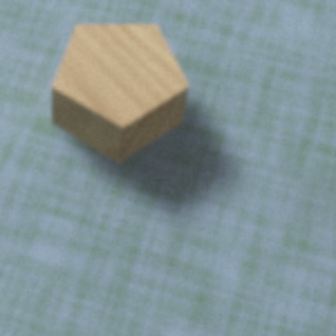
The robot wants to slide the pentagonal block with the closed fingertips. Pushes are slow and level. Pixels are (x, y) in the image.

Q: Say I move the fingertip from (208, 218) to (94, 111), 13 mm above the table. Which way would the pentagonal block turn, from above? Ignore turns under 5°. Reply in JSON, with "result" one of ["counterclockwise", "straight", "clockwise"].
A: {"result": "clockwise"}
